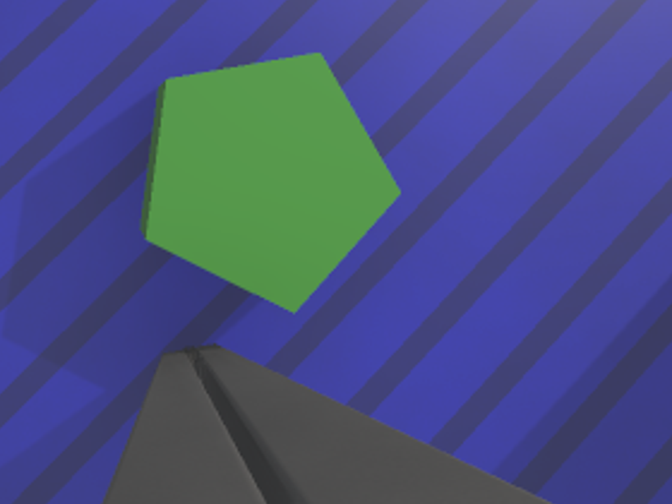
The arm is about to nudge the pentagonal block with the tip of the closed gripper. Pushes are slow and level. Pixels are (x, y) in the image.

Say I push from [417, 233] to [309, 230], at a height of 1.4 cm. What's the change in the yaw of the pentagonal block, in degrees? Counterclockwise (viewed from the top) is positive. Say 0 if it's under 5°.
-16
